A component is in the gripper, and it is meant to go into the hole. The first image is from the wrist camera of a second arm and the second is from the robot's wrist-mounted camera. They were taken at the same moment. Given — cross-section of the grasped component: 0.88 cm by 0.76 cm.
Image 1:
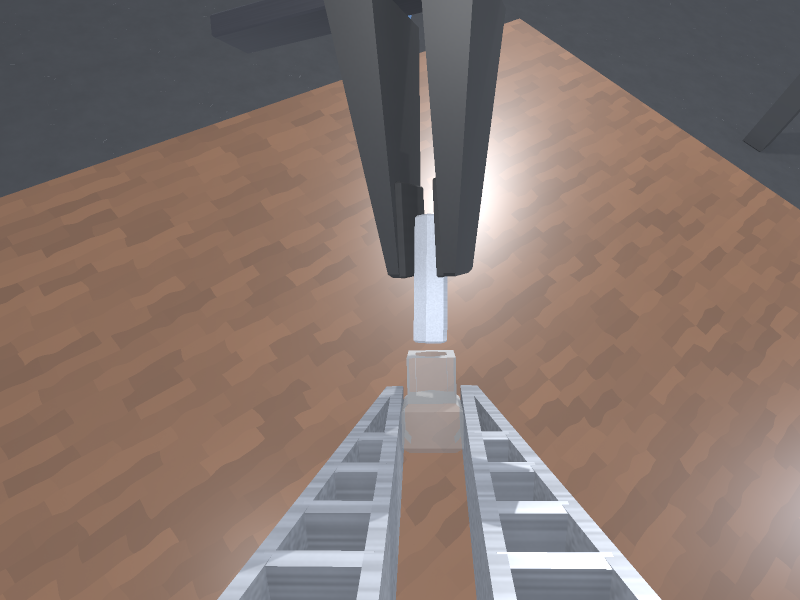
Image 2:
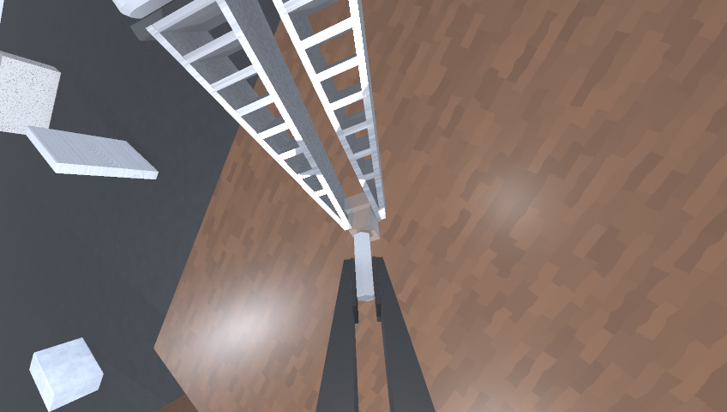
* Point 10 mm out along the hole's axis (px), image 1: (430, 315)
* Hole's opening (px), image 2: (364, 234)
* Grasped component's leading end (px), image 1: (430, 342)
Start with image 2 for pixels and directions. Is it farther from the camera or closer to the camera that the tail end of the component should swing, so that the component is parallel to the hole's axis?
Closer
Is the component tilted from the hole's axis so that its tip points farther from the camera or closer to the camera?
Closer
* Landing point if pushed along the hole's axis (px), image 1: (430, 356)
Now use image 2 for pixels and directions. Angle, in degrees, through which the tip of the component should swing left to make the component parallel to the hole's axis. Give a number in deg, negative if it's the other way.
0
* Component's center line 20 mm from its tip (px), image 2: (364, 272)
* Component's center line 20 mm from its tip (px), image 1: (431, 263)
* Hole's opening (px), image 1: (431, 353)
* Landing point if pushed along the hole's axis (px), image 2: (361, 230)
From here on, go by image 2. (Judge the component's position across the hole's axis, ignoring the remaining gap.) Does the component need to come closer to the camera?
No.
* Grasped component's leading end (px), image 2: (361, 235)
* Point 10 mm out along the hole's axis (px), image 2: (365, 251)
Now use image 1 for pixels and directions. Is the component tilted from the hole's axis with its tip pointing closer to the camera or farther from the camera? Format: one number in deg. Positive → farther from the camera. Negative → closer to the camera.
-4
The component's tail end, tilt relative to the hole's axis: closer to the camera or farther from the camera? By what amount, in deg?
4 degrees farther
